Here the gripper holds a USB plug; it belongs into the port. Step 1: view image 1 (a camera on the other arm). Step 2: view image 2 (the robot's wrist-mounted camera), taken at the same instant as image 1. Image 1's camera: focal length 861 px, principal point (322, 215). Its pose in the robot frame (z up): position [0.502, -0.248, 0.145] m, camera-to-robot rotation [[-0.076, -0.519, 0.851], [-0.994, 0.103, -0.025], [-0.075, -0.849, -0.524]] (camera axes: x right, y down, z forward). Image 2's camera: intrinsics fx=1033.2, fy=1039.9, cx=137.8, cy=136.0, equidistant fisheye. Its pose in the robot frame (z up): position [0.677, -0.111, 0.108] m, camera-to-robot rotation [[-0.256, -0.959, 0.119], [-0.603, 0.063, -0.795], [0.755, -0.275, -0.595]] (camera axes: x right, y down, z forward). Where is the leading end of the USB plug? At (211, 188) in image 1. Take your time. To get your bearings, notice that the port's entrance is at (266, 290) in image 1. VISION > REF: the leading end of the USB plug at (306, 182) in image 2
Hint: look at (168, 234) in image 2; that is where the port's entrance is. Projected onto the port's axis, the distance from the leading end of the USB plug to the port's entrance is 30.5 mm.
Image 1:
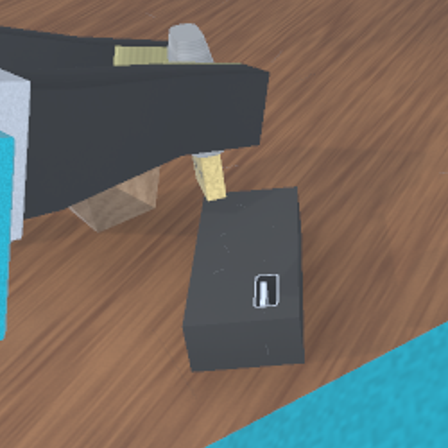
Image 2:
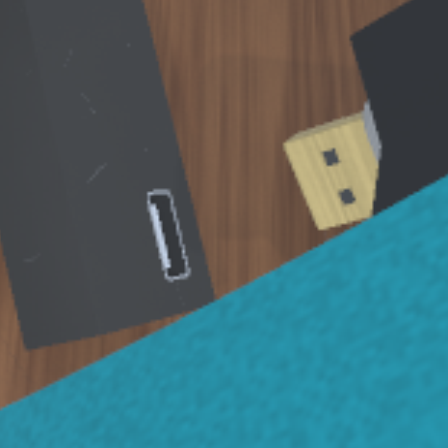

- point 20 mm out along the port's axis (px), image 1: (257, 224)
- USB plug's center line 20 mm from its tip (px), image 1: (198, 111)
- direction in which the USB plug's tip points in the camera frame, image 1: [0.07, 0.85, 0.53]
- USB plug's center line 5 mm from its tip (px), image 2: (340, 172)
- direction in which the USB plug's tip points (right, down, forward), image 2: [-0.76, 0.27, 0.59]
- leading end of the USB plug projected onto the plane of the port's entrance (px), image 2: (126, 235)
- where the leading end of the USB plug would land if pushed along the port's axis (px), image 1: (228, 291)
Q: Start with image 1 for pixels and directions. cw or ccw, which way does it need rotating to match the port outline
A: cw
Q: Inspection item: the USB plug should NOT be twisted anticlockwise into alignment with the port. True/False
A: True
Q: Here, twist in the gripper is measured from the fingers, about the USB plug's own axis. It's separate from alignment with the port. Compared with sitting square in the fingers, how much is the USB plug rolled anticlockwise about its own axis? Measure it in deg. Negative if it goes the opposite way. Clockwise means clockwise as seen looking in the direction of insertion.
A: -27
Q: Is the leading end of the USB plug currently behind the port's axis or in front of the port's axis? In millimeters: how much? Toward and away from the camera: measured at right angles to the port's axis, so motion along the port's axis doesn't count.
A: 2 mm behind
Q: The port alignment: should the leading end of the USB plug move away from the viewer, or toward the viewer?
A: toward
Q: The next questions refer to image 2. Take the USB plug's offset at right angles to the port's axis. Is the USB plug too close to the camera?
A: Yes.
